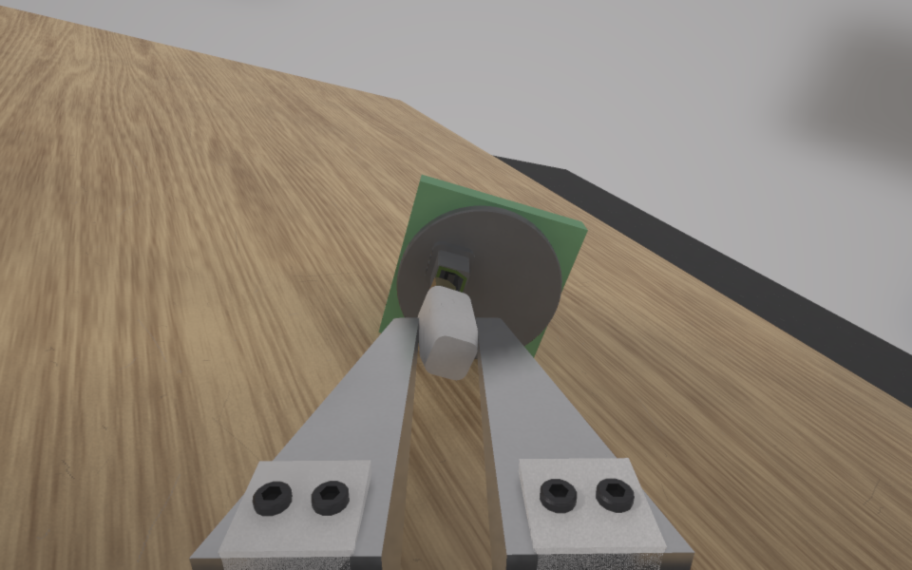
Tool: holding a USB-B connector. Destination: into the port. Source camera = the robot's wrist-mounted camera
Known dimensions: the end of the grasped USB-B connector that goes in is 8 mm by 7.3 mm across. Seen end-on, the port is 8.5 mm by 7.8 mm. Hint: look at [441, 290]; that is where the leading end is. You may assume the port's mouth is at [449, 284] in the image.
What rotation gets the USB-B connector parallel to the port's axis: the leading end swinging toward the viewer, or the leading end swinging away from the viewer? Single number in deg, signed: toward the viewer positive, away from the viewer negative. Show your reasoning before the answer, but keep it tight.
If it were straight, the USB-B connector would be seen about 26° from end-on
It's seen about 28° from end-on
Its rear end leans 28 - 26 = 2° away from the viewer, so its leading end points toward the viewer
Answer: -2
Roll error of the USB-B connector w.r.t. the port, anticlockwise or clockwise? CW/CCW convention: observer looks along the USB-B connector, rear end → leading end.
clockwise
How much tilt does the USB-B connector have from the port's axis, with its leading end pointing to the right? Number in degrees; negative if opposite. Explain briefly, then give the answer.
Leading end at [441, 290]
30 mm back along its center line: [448, 342]
If it were straight, that would be at [439, 339]
The difference has a component of 9.7 px to the right
At about 3.78 px/mm, that's 9.7 / 3.78 = 2.6 mm
Its rear end leans asin(2.6 / 30) = 5° that way, so its leading end points to the left
Answer: -5
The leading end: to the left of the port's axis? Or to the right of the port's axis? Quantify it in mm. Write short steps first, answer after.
Leading end at [441, 290], port at [449, 284]
Gap along the axis ≈ 6.5 mm
Pushed straight in, it lands at [441, 281]
Its miss has a component of 7.7 px to the left
Scale that way ≈ 3.07 px/mm
Offset = 7.7 / 3.07 = 2.5 mm
Answer: 2.5 mm left
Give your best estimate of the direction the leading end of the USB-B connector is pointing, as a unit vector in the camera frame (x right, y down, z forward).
[-0.10, -0.45, 0.89]
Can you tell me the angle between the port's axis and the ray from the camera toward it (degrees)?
25
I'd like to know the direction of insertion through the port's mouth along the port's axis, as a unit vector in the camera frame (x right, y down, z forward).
[-0.01, -0.42, 0.91]
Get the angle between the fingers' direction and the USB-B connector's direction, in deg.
5
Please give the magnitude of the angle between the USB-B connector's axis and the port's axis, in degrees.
5
